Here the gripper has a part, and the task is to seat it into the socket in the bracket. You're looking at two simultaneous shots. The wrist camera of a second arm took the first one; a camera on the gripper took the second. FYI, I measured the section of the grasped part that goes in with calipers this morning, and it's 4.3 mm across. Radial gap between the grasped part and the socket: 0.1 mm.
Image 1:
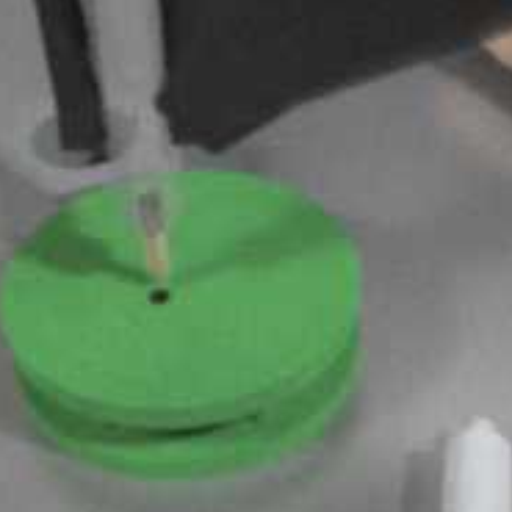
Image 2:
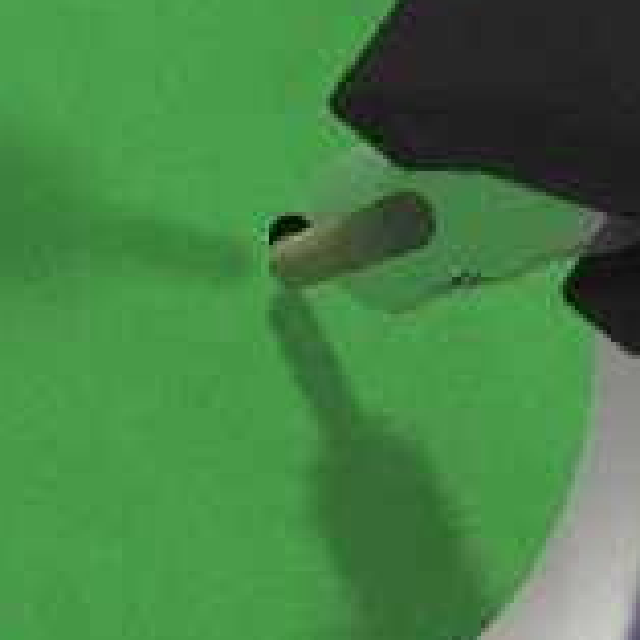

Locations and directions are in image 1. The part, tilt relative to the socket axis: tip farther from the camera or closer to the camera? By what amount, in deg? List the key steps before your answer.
If it were straight, the part would be seen about 50° from end-on
It's seen about 52° from end-on
Its rear end leans 52 - 50 = 2° farther from the camera, so its tip points closer to the camera
So: Closer, 2°

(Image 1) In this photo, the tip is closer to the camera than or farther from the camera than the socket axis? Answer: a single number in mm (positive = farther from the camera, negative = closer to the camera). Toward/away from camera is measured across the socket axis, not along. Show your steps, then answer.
Image 1: tip at (159, 271), socket at (159, 296)
Image 2: tip at (291, 264), socket at (293, 240)
Let g be the gap along the axis, d the offset away from image 1's camera, and s the offset to the right in image 1
s ≈ 0.8 mm
In image 1 it looks 5.0 mm out along the axis: 0.75 g + 0.66 d = 5.0
In image 2 it looks -1.0 mm out along the axis: 0.53 g - 0.66 d - 0.53 s = -1.0
Solving: g = 3.5 mm, d = 3.6 mm
So: 3.6

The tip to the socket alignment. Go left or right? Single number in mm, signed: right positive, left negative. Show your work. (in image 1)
Tip at (159, 271), socket at (159, 296)
Gap along the axis ≈ 3.4 mm
Pushed straight in, it lands at (161, 284)
Its miss has a component of 3.8 px right
Scale that way ≈ 5.0 px/mm
Offset = 3.8 / 5.0 = 0.8 mm
So: -0.8
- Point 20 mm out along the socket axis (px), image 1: (147, 218)
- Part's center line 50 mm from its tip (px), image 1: (125, 49)
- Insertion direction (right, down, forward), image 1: [0.04, 0.74, 0.67]
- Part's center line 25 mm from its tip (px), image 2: (467, 198)
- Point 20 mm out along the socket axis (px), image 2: (426, 177)
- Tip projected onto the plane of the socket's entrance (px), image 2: (271, 274)
